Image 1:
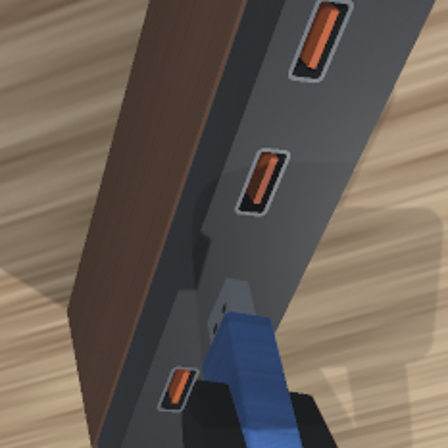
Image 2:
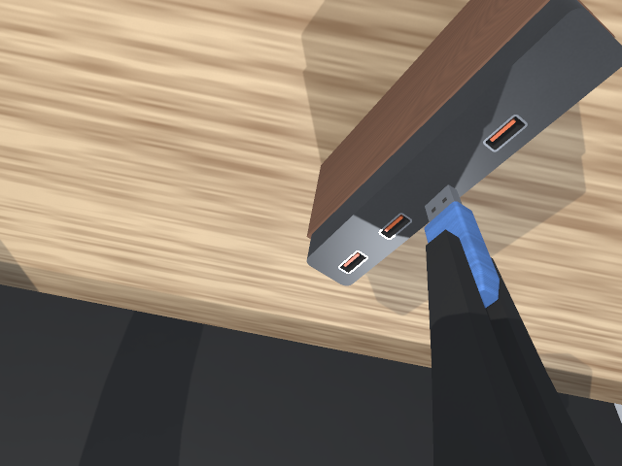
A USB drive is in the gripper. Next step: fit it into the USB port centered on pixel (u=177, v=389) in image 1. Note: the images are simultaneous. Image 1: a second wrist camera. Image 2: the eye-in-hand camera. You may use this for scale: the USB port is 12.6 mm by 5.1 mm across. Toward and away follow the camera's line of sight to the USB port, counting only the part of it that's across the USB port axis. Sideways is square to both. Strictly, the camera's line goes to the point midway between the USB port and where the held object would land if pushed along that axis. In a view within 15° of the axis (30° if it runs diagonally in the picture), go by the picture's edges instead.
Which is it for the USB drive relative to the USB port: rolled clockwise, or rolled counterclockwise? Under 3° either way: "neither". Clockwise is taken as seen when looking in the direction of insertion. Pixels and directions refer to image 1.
neither

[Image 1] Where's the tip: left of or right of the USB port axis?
right

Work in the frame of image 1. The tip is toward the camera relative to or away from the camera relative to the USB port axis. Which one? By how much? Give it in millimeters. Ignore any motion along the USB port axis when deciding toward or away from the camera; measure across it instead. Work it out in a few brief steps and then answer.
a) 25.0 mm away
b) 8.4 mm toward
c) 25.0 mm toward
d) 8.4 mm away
Image 1: tip at (227, 302), USB port at (177, 389)
Image 2: tip at (440, 198), USB port at (504, 133)
Let g be the gap along the axis, d the offset away from image 1's camera, and s the offset to the right in image 1
s ≈ 15.8 mm
In image 1 it looks -14.3 mm out along the axis: 0.71 g + 0.7 d - 0.04 s = -14.3
In image 2 it looks 13.2 mm out along the axis: 0.53 g - 0.71 d - 0.47 s = 13.2
Solving: g = 5.4 mm, d = -25.0 mm
Answer: c

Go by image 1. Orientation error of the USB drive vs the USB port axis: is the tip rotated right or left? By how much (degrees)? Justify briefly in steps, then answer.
Tip at (227, 302)
30 mm back along its center line: (248, 411)
If it were straight, that would be at (270, 406)
The difference has a component of 21.9 px left
At about 5.93 px/mm, that's 21.9 / 5.93 = 3.7 mm
Its rear end leans asin(3.7 / 30) = 7° that way, so its tip points right
Answer: right, 7°
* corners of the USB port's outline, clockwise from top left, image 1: (175, 368), (196, 370), (180, 410), (159, 408)
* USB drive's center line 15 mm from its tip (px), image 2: (449, 225)
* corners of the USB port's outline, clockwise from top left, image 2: (484, 142), (515, 115), (525, 124), (494, 150)
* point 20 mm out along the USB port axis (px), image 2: (516, 166)
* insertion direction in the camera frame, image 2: [0.12, -0.65, 0.75]
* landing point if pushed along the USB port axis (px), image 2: (439, 189)
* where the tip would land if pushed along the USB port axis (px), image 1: (220, 285)

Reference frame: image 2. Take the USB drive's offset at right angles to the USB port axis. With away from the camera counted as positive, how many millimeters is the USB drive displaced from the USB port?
15.7 mm

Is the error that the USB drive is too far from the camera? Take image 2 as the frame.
Yes
